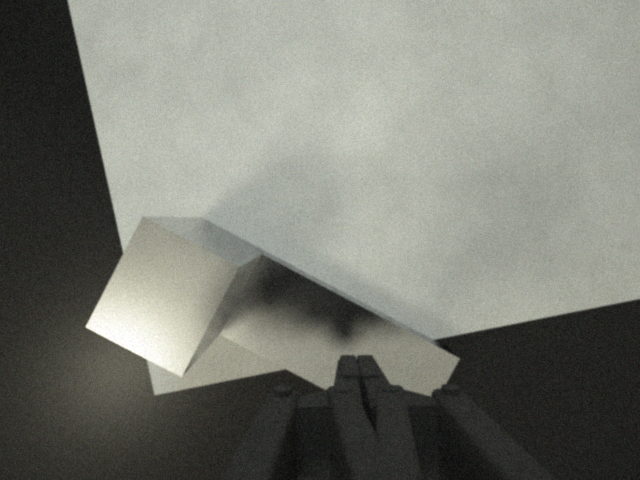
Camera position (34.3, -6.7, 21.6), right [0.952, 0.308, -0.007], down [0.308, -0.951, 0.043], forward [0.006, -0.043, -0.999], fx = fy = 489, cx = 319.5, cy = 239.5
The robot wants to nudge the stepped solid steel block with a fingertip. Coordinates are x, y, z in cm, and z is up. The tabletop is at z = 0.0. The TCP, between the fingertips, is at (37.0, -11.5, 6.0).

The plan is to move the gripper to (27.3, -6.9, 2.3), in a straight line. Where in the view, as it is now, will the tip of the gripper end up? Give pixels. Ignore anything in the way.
(152, 169)

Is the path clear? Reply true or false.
false
